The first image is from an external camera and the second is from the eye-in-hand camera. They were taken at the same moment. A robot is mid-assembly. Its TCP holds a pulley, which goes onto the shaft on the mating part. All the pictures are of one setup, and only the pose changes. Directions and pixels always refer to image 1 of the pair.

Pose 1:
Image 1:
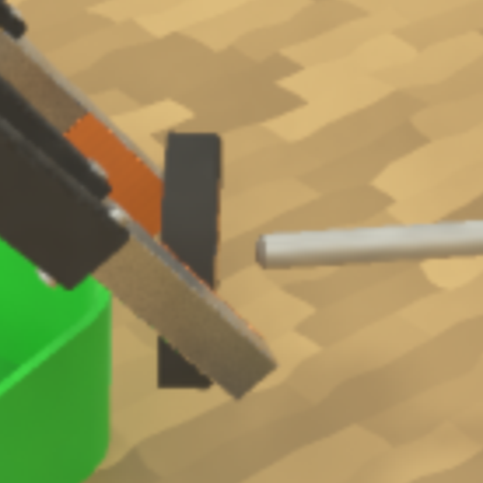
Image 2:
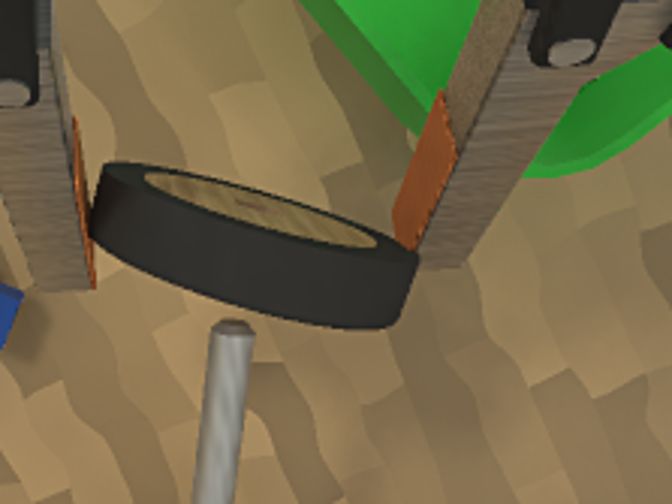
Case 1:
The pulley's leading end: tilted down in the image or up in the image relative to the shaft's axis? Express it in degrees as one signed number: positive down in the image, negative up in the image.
6
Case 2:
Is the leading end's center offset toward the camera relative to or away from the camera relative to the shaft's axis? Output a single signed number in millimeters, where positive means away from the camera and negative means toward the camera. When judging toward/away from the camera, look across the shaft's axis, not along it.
1

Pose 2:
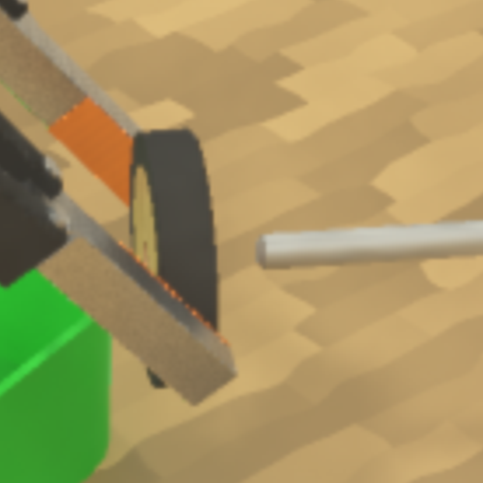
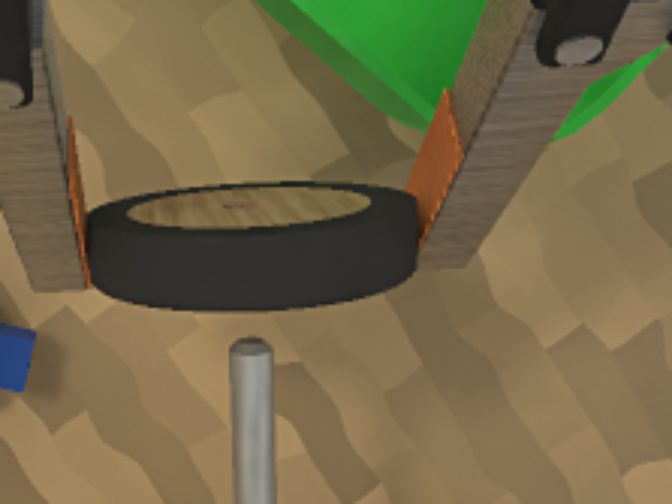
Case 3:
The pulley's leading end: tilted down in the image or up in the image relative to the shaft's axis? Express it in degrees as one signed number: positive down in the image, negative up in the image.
0
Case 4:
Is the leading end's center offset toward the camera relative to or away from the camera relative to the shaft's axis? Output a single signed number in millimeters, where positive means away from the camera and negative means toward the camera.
0

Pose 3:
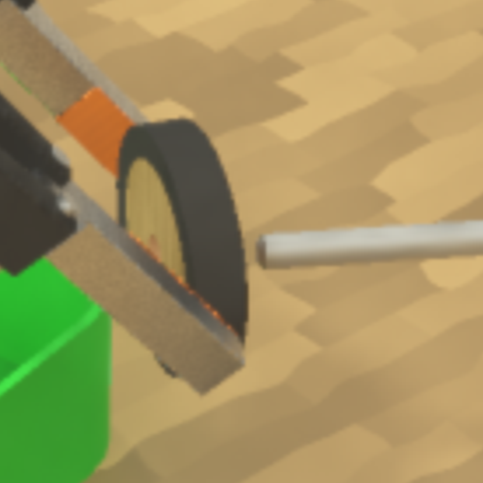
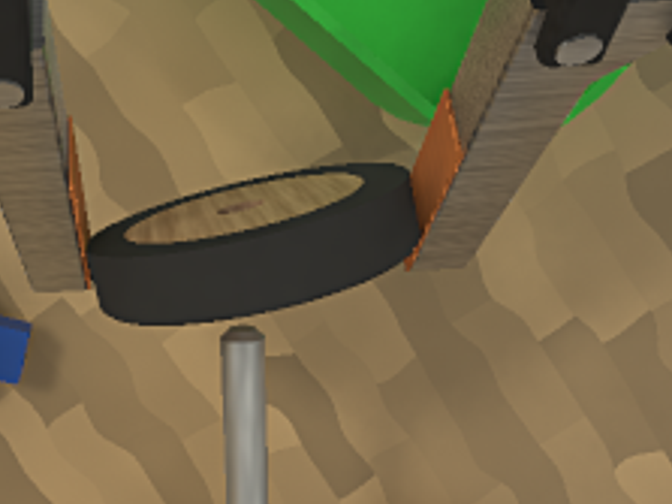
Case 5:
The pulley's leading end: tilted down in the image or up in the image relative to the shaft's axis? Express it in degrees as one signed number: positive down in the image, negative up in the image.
-6
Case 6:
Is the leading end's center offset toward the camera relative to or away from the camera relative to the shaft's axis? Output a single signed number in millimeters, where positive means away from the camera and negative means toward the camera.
1

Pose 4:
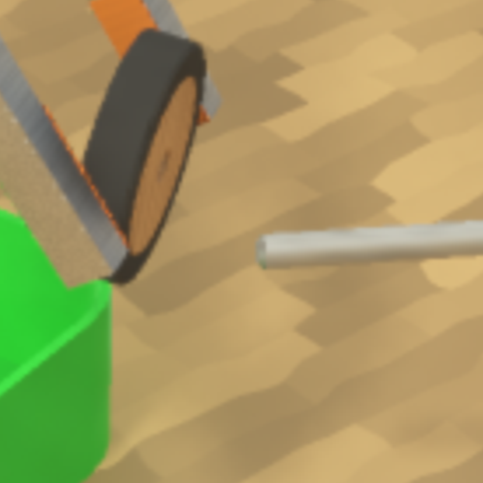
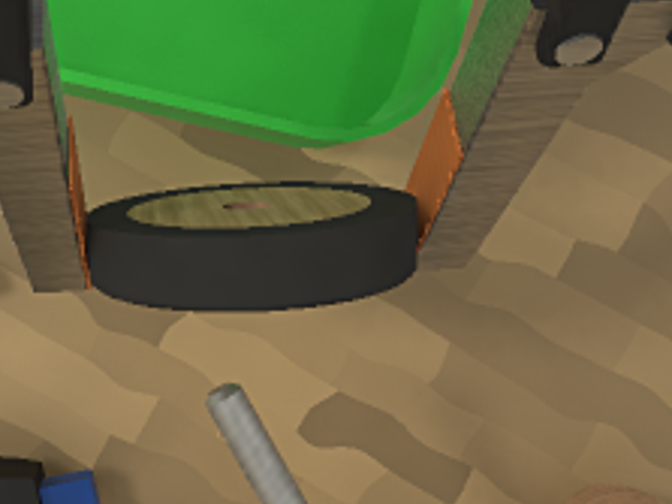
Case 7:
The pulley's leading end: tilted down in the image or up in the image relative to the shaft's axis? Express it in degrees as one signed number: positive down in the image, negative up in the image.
21
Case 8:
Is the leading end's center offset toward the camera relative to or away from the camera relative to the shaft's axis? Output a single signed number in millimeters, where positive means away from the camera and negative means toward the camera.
4

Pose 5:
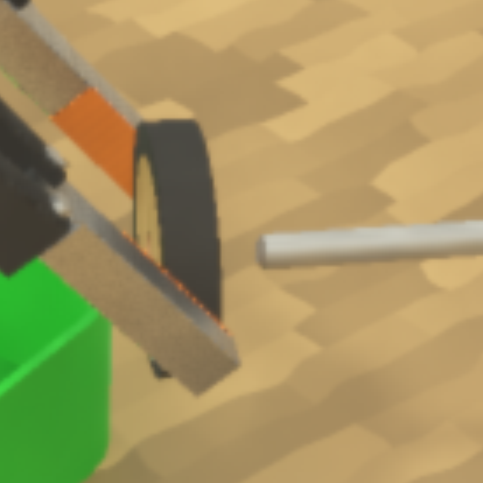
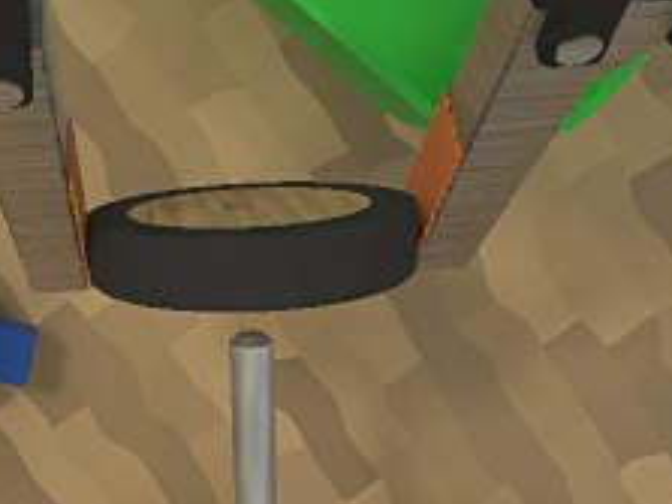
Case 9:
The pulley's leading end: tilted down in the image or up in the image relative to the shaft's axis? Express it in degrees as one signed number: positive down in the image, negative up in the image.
0
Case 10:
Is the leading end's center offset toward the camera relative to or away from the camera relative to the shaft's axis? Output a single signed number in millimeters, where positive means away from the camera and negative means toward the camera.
-2
